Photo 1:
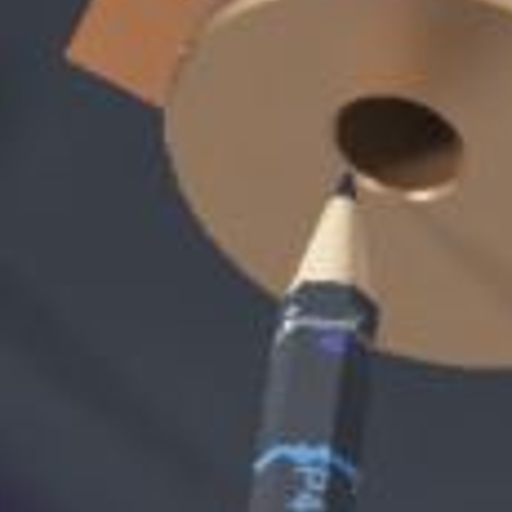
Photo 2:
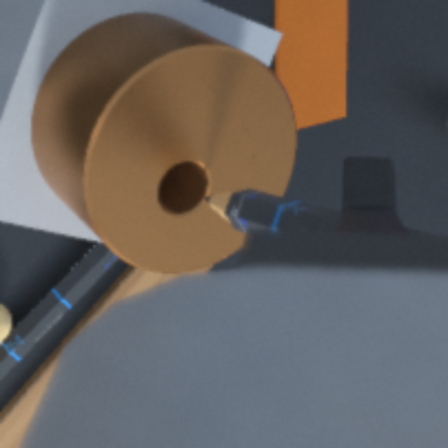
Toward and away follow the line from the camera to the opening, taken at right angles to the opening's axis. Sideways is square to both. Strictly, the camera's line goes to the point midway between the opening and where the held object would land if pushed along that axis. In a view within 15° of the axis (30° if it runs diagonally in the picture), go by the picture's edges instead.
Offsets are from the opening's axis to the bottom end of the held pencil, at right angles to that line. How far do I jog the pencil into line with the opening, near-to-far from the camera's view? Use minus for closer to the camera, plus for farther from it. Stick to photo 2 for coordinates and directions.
-4 mm
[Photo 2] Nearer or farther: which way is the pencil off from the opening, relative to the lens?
Farther
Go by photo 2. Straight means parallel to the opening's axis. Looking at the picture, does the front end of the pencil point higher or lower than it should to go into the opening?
lower
